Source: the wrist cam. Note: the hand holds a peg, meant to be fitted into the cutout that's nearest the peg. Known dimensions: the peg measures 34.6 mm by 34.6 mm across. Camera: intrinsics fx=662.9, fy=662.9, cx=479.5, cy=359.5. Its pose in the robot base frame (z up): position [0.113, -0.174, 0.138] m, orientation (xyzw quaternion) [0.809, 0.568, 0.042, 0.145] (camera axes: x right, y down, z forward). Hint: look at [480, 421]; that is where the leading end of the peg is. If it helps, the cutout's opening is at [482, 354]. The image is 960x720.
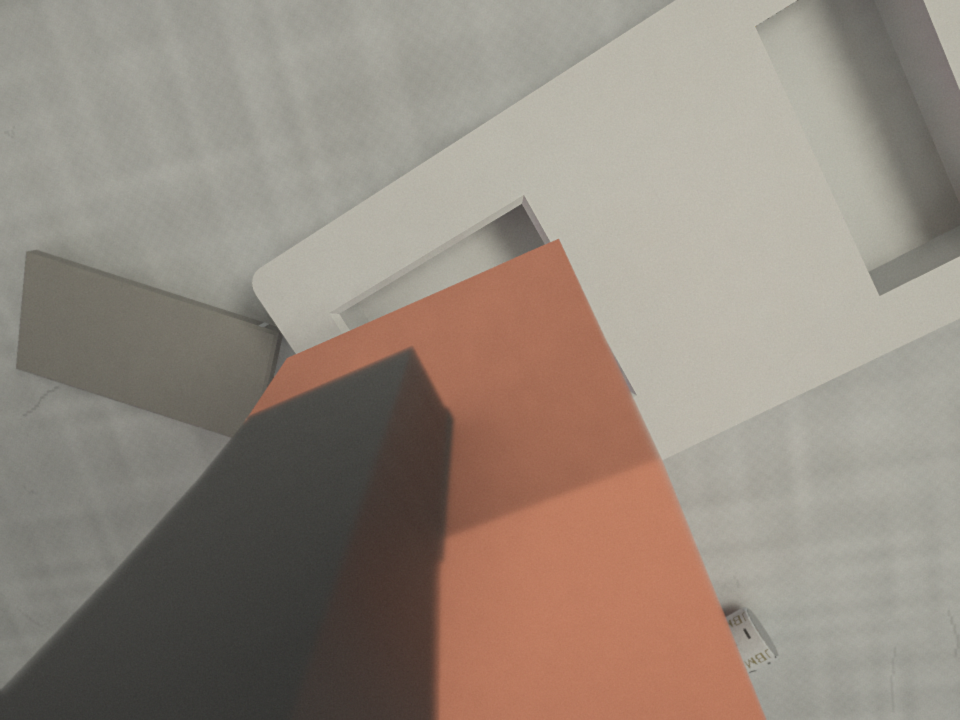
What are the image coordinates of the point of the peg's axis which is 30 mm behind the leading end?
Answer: [480, 599]
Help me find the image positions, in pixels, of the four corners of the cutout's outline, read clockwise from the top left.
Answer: [337, 315], [521, 204], [628, 393], [448, 484]
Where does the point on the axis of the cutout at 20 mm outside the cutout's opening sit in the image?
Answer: [468, 394]
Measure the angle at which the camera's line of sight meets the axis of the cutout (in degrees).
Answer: 16.8 deg
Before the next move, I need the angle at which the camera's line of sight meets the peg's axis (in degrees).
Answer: 29.1 deg
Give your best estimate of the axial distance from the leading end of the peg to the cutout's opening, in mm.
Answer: 28.3 mm
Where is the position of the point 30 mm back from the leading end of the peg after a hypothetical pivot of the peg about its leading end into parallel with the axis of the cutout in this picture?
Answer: [445, 560]
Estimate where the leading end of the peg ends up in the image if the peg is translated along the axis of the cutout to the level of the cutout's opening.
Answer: [496, 357]
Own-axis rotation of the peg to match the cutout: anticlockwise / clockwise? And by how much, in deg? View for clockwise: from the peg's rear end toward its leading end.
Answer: Anticlockwise, 6.9 deg
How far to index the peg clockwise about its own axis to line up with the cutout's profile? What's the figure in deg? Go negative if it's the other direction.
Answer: -6.9
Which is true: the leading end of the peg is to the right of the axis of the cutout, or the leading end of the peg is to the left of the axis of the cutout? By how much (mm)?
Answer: Right, 2.5 mm
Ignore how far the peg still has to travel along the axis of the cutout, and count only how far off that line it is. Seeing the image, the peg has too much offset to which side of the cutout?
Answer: The right
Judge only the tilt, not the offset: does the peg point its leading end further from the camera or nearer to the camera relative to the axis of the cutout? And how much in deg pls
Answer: Nearer, 5.6 deg
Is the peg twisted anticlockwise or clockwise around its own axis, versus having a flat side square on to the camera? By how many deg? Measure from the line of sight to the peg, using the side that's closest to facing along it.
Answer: Anticlockwise, 24.4 deg
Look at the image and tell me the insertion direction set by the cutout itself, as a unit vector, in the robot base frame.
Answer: [0.00, 0.00, -1.00]
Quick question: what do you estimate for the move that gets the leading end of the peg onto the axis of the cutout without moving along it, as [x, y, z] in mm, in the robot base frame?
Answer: [-1.4, -2.0, 0.0]
